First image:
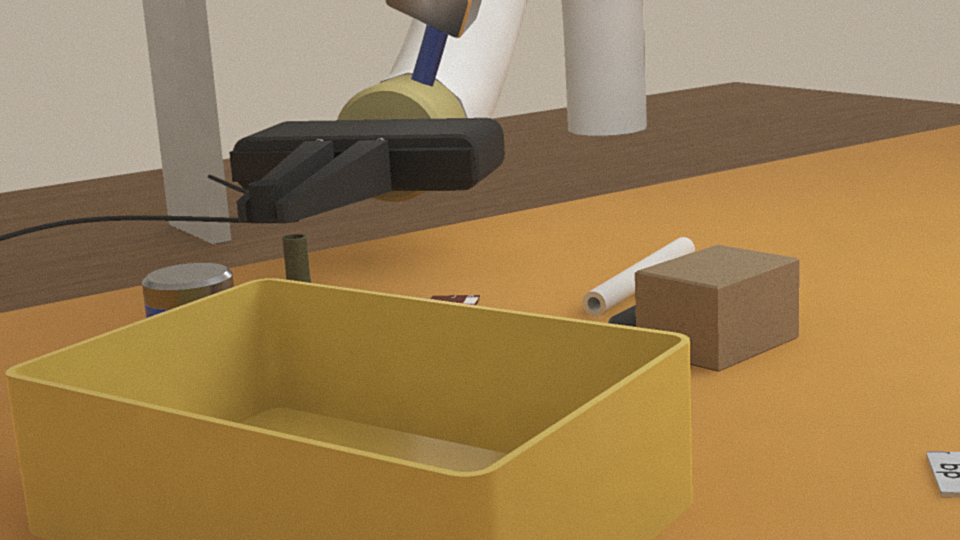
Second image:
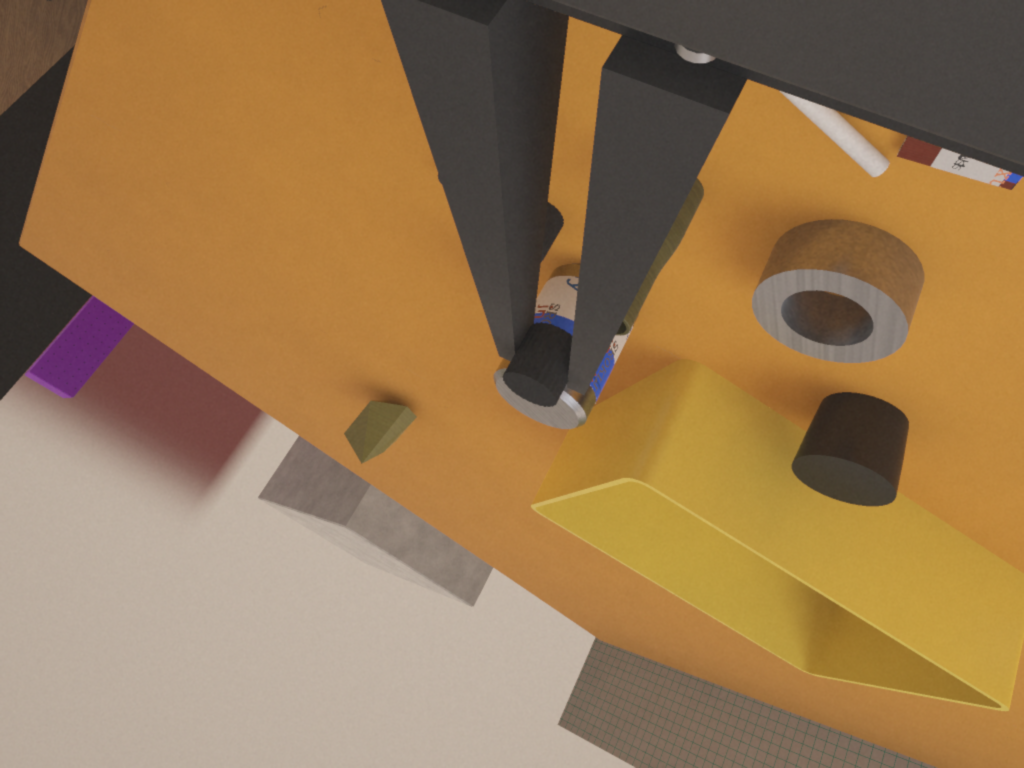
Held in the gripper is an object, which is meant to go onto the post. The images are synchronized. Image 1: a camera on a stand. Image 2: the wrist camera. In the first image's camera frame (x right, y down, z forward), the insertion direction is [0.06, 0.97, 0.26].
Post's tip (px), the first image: (294, 236)
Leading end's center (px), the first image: (268, 216)
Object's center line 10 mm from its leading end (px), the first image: (266, 194)
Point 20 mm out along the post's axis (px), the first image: (290, 193)
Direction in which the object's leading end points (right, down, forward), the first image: [0.06, 0.97, 0.26]
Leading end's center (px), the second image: (556, 340)
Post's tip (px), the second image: (610, 323)
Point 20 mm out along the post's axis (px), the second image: (577, 386)
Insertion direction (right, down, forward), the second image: [0.45, -0.81, 0.37]
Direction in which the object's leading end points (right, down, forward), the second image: [0.45, -0.81, 0.37]
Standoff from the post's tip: 9.8 mm
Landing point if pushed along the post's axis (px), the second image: (572, 311)
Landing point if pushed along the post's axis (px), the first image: (270, 237)
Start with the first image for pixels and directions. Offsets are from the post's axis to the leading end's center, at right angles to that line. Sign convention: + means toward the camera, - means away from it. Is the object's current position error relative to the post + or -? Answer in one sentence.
The error is -.
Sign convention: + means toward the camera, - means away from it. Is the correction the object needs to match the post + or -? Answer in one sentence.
The correction is +.
